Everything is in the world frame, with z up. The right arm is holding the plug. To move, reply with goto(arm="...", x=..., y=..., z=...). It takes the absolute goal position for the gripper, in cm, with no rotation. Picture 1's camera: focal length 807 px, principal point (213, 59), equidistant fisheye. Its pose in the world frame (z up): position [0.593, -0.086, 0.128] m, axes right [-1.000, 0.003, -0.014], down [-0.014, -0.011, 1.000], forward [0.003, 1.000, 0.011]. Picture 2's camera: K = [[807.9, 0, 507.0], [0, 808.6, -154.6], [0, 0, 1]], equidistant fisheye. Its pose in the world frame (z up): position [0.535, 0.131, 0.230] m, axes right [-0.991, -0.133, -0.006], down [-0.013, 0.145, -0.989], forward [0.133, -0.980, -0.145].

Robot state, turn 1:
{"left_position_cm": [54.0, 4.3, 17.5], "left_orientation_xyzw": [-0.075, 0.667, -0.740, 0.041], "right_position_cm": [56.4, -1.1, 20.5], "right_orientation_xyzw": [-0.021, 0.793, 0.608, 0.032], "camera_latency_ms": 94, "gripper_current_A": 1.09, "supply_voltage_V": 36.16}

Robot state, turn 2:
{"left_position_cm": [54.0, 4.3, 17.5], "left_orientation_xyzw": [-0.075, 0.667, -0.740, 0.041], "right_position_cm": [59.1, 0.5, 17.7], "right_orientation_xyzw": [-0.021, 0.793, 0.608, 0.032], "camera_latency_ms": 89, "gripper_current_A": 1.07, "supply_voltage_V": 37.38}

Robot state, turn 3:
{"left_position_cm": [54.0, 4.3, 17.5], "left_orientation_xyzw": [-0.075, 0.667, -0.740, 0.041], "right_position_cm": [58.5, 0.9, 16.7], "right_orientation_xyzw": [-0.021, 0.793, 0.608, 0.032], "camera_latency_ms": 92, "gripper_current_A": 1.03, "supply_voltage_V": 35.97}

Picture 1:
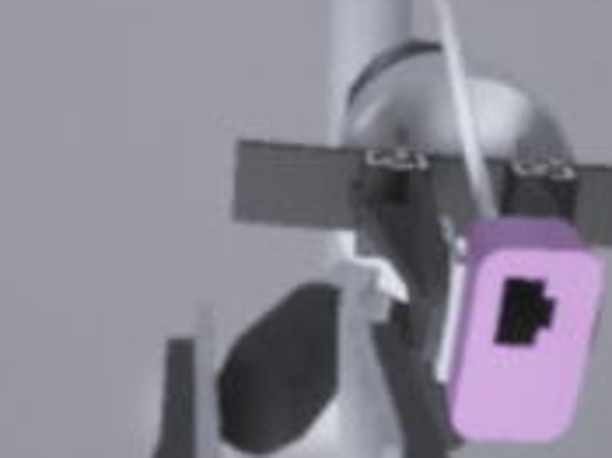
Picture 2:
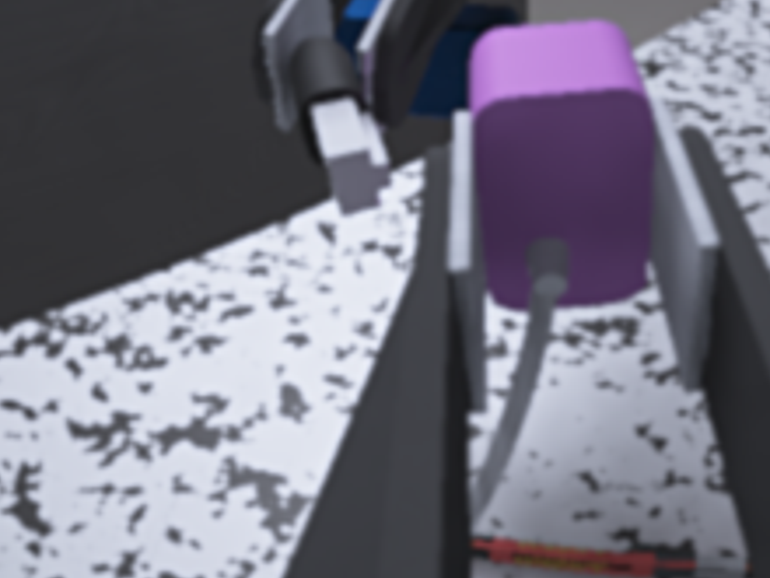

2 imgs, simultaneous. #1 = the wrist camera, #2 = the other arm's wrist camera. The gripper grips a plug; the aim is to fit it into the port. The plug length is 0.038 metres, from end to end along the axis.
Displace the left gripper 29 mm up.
goto(arm="left", x=54.0, y=4.3, z=20.4)

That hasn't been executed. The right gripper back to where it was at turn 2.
goto(arm="right", x=59.1, y=0.5, z=17.7)

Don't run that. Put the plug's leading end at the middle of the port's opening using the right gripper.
goto(arm="right", x=55.8, y=0.7, z=17.0)
